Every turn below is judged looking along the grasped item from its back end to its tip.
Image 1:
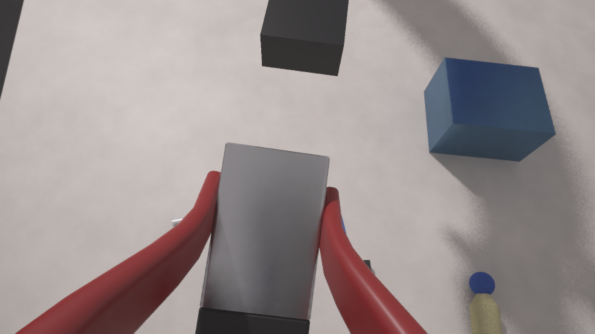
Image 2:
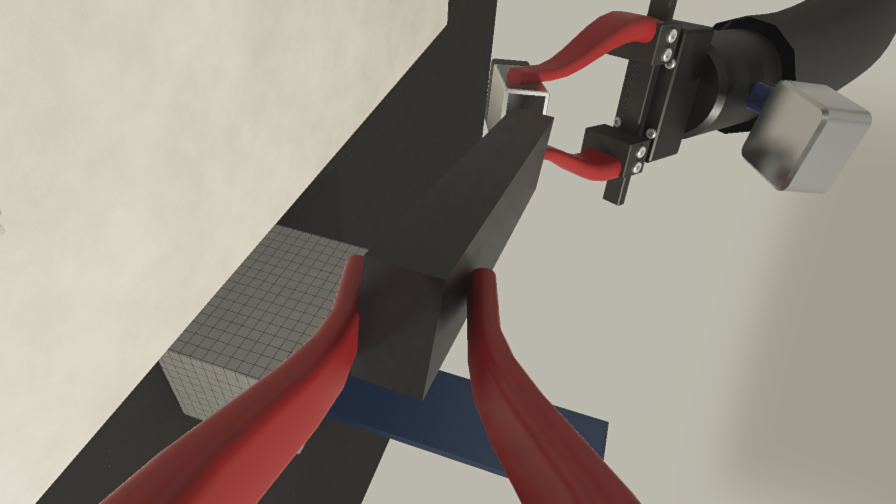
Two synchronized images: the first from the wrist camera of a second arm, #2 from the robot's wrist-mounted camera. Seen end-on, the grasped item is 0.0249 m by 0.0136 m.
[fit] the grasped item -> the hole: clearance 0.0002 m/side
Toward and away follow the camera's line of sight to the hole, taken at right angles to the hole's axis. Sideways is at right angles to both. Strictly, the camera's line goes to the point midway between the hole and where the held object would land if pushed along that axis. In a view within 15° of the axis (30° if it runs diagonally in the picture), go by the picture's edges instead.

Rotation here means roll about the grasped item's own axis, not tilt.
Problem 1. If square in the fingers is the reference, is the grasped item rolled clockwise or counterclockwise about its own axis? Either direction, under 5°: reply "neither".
neither

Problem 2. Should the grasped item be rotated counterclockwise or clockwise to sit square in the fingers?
counterclockwise
